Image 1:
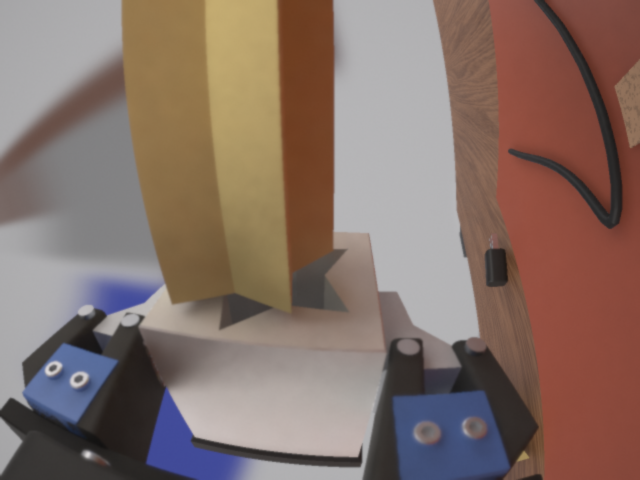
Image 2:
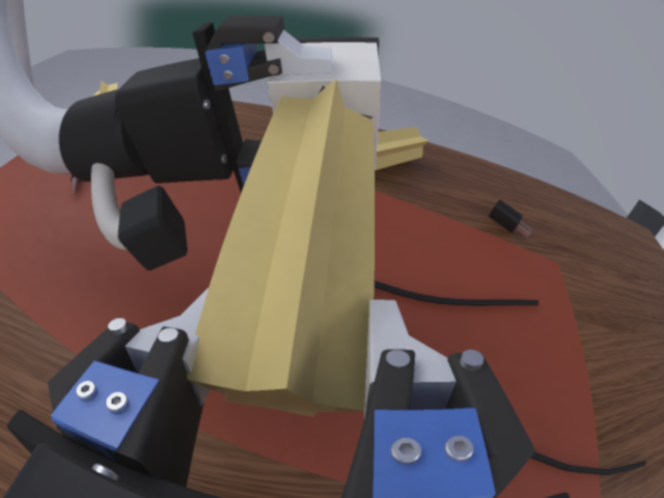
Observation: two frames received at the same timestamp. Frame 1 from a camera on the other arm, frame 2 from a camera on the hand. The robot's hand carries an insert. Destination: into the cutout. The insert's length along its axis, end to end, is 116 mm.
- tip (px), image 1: [247, 262]
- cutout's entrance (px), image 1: [273, 272]
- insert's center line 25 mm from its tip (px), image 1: [236, 163]
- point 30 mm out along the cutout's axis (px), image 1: [266, 151]
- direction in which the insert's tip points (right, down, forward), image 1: [0.02, 0.89, 0.45]
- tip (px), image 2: [323, 120]
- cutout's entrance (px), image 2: [326, 128]
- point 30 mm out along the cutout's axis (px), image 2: [319, 170]
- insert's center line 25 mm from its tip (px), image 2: [317, 153]
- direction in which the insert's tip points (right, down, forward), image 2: [0.10, -0.79, 0.60]
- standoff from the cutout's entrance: 2.6 mm
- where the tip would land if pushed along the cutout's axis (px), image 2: [324, 117]
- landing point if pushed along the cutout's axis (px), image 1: [249, 271]
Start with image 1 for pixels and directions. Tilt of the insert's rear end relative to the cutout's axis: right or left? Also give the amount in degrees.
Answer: 1° left
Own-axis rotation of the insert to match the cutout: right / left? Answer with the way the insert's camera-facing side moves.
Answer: right
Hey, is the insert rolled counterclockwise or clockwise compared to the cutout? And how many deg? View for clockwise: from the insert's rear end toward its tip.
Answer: 17° clockwise
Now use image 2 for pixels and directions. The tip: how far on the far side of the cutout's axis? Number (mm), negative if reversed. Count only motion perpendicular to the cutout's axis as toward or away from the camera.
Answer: -6.0
